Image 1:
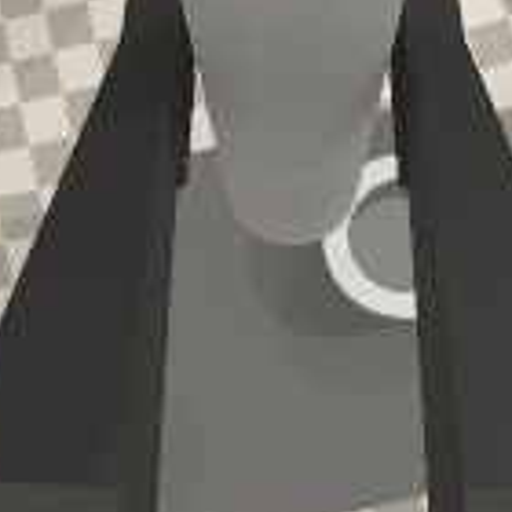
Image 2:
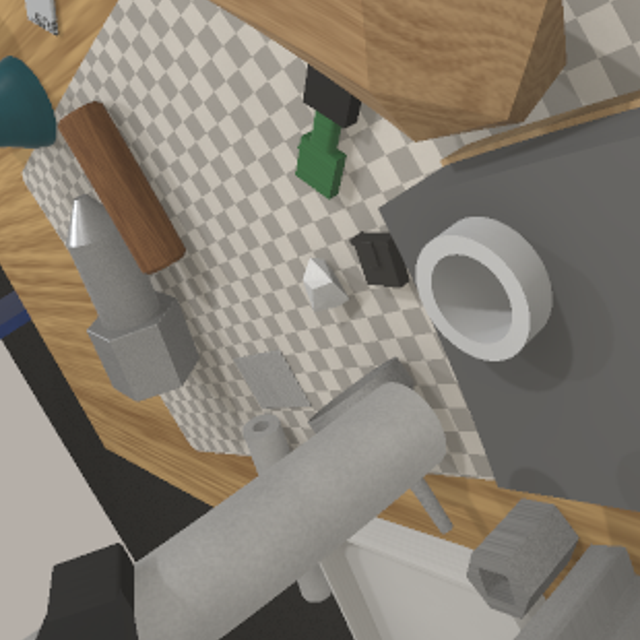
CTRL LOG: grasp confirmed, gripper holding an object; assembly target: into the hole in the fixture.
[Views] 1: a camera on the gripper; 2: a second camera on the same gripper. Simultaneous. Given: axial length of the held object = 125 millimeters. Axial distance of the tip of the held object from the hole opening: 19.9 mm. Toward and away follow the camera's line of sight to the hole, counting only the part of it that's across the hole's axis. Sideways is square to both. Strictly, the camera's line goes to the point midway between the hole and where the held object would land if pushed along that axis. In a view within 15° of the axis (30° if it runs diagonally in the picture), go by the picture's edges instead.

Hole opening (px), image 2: (470, 299)
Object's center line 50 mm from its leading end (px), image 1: (292, 90)
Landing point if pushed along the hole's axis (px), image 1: (295, 202)
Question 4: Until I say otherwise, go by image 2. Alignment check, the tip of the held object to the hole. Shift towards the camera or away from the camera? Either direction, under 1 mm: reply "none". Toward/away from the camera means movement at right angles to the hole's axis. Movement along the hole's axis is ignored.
Towards
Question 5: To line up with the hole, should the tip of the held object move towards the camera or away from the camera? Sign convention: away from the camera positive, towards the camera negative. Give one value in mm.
-16.1
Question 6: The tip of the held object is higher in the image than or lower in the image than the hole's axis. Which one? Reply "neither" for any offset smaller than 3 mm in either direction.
Lower
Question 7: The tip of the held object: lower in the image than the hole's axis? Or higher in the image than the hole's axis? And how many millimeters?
Lower, 10.5 mm
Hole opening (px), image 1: (408, 234)
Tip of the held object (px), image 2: (409, 424)
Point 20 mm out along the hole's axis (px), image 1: (417, 218)
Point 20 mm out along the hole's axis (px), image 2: (410, 350)
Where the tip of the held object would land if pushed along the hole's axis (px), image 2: (466, 373)
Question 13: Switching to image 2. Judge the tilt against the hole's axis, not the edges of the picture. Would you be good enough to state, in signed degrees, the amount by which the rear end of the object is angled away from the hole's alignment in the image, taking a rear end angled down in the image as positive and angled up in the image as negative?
-2°
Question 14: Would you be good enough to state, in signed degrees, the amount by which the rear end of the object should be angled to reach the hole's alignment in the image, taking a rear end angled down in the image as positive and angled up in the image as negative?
+2°
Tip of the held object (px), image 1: (292, 182)
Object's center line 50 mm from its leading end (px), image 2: (214, 574)
